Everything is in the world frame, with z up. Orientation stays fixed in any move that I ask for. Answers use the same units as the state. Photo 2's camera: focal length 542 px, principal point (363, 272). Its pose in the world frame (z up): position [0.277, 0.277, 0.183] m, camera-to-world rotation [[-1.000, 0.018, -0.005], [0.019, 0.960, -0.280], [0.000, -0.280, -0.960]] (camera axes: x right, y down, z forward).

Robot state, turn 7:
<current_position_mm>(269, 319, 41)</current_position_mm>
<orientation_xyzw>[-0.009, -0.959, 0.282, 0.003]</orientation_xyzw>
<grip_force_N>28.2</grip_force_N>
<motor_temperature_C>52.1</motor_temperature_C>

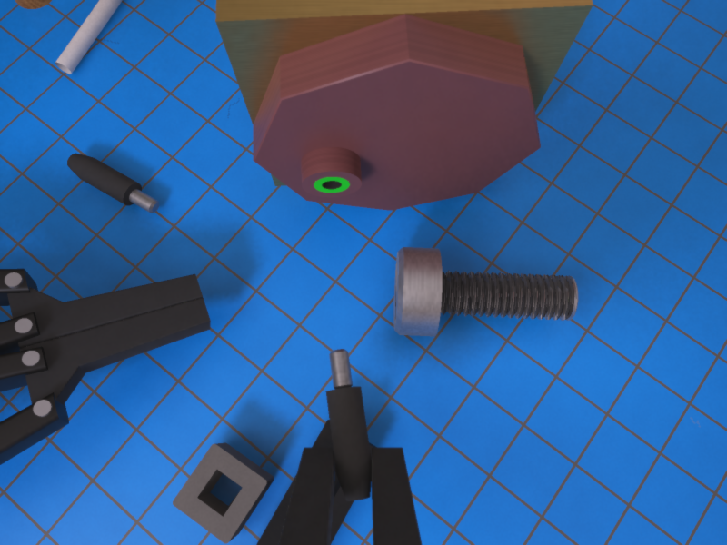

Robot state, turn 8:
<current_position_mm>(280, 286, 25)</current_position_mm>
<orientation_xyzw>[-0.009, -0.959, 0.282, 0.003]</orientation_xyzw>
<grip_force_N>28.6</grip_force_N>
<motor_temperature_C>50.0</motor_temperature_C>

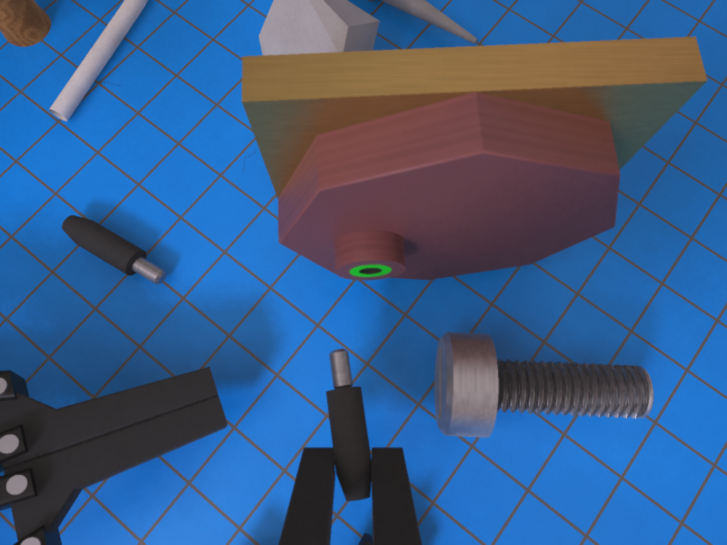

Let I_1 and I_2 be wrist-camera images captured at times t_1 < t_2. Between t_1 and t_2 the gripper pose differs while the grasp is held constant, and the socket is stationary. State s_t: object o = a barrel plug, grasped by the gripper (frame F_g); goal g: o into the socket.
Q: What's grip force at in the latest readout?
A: 28.6 N
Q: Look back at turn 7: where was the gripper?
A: (269, 319, 41)
